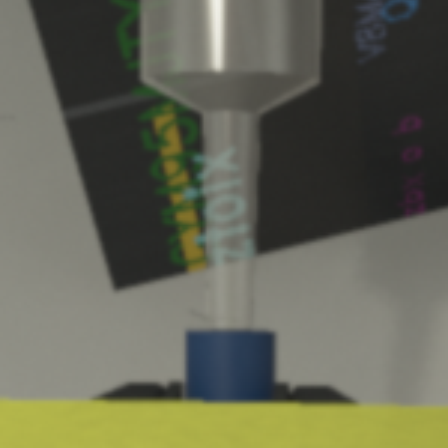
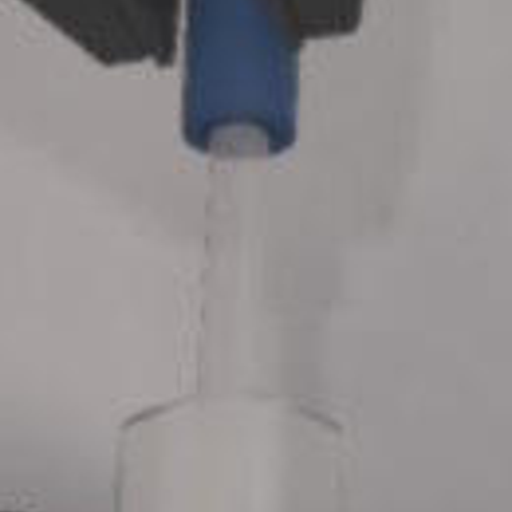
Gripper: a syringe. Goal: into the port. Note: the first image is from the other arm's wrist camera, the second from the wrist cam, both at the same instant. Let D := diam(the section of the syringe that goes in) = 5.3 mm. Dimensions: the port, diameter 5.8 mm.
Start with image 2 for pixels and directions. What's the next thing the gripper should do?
It's lined up and straight, so slide it straight in.
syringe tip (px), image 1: (230, 328)
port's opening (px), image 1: (231, 330)
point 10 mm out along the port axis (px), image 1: (232, 225)
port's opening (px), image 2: (238, 135)
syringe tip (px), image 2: (239, 137)
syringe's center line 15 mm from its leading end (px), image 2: (234, 328)
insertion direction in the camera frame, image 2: [0.03, -0.99, 0.15]
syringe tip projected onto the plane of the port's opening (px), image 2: (239, 134)
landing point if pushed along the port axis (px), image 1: (230, 330)
